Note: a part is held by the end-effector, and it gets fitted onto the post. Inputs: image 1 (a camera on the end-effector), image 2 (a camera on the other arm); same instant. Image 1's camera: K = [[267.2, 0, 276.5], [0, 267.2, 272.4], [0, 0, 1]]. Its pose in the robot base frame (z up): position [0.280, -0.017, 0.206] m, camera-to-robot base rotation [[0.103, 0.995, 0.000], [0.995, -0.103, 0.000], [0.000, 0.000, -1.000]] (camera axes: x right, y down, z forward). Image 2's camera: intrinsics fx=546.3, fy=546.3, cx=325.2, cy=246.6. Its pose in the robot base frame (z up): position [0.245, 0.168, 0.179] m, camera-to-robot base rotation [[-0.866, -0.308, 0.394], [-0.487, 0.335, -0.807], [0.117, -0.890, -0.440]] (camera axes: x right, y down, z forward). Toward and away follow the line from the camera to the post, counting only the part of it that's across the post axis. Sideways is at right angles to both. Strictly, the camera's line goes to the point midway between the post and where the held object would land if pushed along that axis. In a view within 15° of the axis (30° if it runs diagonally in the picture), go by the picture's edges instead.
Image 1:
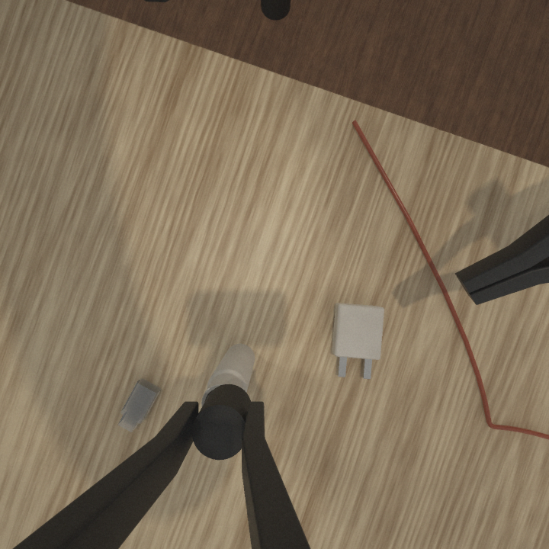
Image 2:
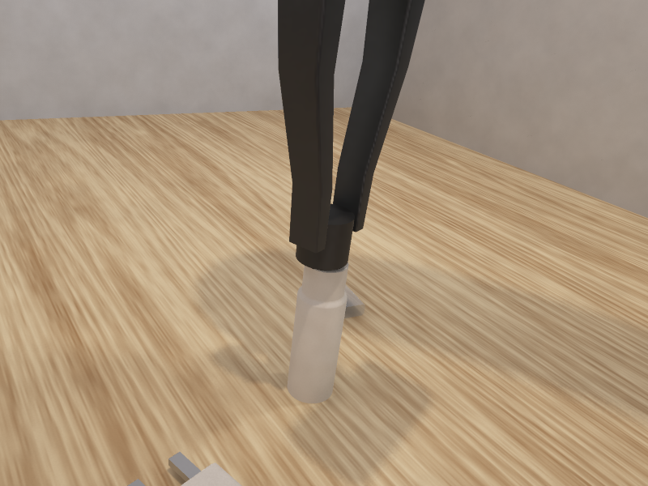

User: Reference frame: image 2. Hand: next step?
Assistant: Move the part 2.8 mm right and 4.7 mm to the far side. Then guide it straight on.
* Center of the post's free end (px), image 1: x=220, y=403
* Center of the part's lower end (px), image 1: x=228, y=407
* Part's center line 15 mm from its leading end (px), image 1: x=223, y=421
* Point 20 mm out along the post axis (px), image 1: x=212, y=422
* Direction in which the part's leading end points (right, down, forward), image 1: [0.00, 0.00, 1.00]
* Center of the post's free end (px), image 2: x=326, y=261
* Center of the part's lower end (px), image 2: x=321, y=257
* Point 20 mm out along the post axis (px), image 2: x=331, y=226
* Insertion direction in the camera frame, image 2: [-0.12, 0.89, 0.44]
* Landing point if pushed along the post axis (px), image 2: x=320, y=264
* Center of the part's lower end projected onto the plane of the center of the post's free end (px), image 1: x=229, y=403
